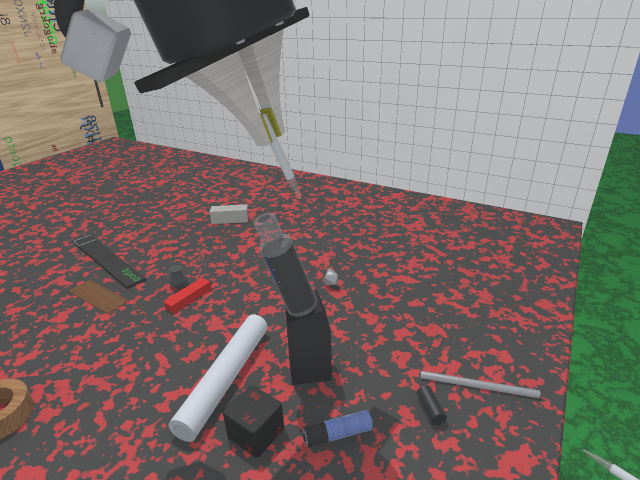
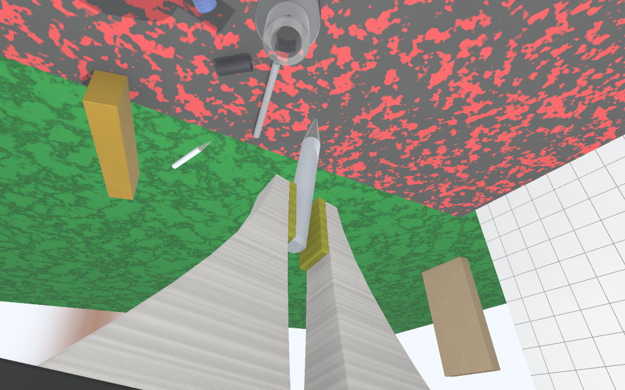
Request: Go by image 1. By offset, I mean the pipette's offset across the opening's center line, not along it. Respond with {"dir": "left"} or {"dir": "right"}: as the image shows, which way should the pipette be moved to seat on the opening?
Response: {"dir": "left"}
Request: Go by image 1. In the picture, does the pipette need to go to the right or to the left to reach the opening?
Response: It needs to go to the left.
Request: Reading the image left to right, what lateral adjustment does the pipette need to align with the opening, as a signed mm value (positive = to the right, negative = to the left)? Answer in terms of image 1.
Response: -29.0 mm
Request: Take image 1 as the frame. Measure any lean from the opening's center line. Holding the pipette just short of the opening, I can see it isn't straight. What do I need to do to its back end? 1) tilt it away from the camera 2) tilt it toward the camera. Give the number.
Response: 1
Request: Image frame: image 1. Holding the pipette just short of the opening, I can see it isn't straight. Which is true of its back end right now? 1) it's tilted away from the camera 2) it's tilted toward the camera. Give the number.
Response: 2
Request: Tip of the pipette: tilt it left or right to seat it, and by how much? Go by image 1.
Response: Left by 4°
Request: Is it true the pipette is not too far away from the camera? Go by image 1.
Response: No
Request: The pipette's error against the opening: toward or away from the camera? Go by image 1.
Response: Away
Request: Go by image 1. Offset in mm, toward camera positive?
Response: -4.4 mm
